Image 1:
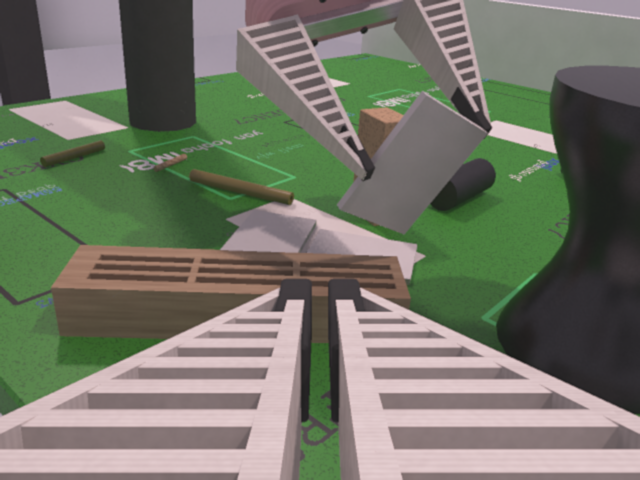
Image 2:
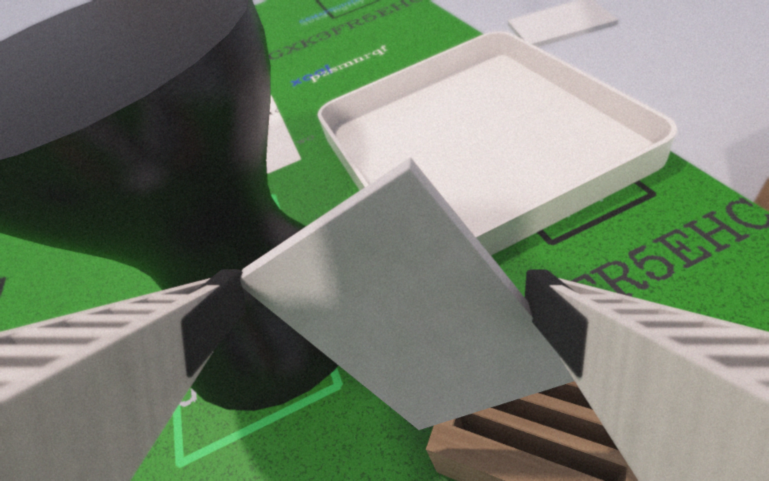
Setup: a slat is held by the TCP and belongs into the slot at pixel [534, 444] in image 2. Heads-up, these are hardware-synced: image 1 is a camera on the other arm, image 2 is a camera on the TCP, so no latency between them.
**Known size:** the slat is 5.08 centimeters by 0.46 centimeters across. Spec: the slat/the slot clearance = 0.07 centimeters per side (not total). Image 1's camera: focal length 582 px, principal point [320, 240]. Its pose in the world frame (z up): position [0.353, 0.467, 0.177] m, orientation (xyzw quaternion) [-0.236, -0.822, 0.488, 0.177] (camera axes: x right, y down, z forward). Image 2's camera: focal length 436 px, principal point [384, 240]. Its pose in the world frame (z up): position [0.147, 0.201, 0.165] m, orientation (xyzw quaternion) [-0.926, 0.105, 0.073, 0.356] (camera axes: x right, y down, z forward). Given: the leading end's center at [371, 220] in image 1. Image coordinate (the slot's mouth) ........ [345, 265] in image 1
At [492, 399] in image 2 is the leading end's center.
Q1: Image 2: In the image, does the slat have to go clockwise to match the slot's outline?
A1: Yes.
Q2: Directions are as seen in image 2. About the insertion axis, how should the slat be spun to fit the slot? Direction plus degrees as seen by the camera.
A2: CW 23.0°
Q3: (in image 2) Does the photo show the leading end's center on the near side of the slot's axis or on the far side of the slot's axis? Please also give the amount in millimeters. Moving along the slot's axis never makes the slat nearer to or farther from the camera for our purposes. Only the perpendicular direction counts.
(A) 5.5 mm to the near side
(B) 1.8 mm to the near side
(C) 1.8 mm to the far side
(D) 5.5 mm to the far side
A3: C
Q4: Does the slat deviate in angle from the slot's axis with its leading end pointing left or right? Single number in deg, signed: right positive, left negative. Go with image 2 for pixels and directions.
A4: 29.4
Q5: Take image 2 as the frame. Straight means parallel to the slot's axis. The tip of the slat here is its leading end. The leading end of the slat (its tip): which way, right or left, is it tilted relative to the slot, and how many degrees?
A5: Right, 29.4°
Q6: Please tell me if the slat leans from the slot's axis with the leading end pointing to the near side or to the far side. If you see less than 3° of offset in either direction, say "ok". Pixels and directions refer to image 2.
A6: Near side
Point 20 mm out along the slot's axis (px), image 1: [348, 234]
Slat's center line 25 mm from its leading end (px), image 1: [399, 185]
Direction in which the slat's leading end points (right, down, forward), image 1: [-0.56, 0.74, 0.39]
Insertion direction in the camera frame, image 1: [-0.06, 0.89, 0.46]
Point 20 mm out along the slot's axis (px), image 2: [537, 423]
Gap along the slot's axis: 29.2 mm
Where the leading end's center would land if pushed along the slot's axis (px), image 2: [495, 432]
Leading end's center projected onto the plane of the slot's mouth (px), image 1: [366, 265]
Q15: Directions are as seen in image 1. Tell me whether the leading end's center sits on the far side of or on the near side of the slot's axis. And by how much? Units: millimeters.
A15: 2.4 mm to the far side
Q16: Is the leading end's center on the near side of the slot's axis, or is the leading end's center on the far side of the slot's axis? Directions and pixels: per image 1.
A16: Far side
